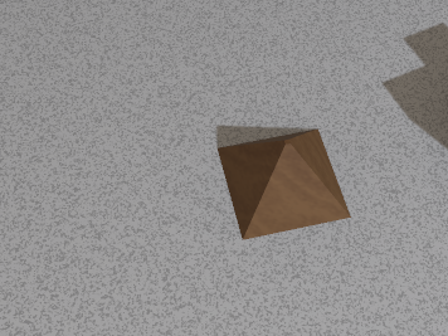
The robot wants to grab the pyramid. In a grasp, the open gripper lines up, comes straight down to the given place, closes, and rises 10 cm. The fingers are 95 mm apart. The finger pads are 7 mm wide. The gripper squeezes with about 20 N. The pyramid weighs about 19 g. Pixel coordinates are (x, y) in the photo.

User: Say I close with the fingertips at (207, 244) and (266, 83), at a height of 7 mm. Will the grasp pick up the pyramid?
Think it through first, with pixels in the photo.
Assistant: Way in: clear.
The fingers overlap it by 9 mm from their tips.
They meet a corner or a slope.
That's too steep for friction to hold.
Answer: No.
